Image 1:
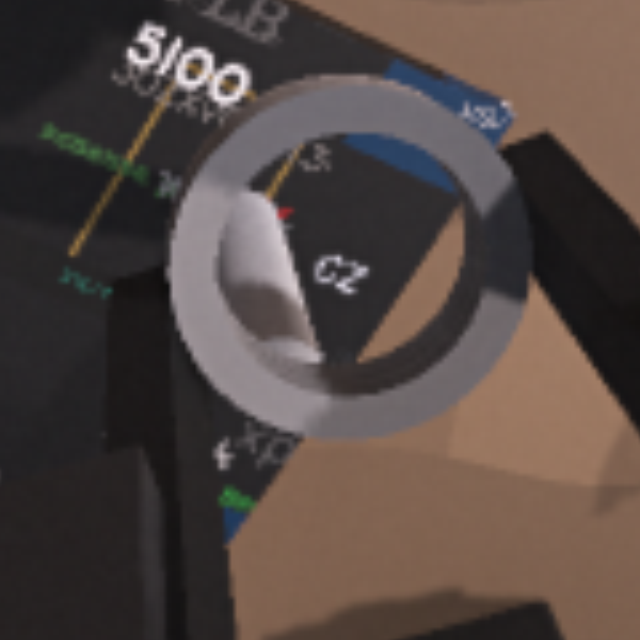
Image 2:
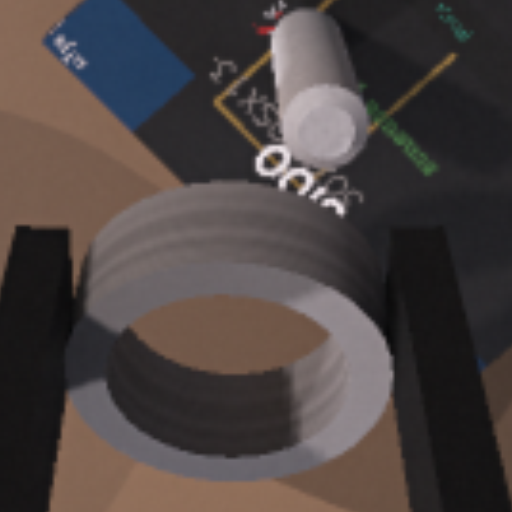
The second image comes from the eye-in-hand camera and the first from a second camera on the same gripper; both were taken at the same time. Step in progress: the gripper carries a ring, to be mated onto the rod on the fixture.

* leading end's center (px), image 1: (338, 242)
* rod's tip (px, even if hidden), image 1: (280, 386)
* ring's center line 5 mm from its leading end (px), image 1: (345, 254)
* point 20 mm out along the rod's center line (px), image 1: (317, 532)
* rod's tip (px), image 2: (326, 132)
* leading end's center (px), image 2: (231, 297)
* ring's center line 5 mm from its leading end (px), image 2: (229, 339)
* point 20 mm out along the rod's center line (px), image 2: (346, 224)
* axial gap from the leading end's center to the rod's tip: 4.0 mm
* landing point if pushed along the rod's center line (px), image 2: (231, 277)
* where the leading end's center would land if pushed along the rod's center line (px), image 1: (329, 218)
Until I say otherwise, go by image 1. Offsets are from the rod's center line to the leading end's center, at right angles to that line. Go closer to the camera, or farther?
Farther.
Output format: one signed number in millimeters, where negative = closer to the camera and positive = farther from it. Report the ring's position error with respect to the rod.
-13.5
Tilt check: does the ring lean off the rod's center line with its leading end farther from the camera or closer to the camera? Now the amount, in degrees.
farther, 18°
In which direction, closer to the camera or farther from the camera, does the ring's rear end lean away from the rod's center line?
closer
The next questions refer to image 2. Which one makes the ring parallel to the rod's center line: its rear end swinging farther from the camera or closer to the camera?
closer
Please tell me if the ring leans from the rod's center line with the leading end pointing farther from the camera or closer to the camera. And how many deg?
closer, 18°
